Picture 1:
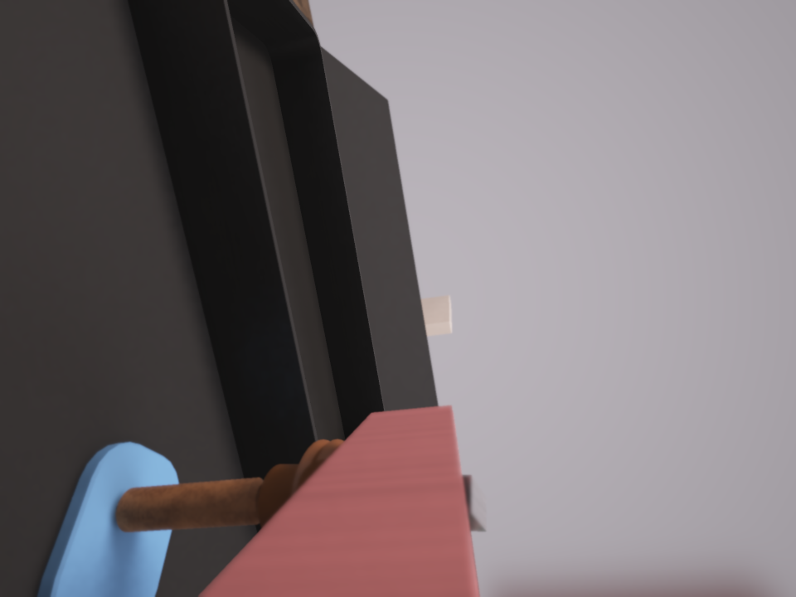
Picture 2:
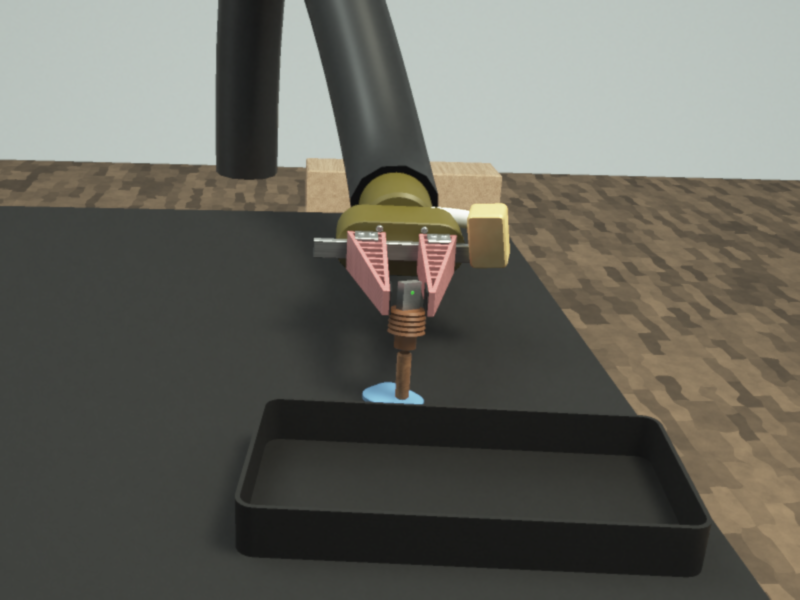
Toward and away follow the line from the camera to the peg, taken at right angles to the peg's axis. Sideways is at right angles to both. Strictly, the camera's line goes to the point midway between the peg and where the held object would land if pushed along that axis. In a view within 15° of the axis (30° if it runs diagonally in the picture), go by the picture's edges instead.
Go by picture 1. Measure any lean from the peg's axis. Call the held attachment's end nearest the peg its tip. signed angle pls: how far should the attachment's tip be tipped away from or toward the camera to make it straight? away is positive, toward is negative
-9°
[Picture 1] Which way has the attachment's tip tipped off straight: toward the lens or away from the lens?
Away from the lens, by 9°.
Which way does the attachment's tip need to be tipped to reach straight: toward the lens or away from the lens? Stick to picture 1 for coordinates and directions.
Toward the lens, by 9°.
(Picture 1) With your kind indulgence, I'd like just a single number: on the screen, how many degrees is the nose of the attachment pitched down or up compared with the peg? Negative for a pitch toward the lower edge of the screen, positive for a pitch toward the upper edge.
+4°
